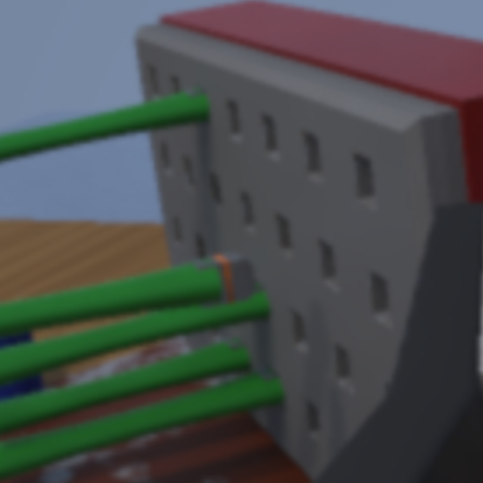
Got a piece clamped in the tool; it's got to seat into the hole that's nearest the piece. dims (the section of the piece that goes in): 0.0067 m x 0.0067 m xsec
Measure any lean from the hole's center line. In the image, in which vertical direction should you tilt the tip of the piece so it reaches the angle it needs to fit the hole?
Up
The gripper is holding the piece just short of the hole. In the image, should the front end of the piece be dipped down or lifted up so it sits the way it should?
up
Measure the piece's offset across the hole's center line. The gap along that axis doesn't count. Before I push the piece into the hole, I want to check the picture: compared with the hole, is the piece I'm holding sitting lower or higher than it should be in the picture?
higher
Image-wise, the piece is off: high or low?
High
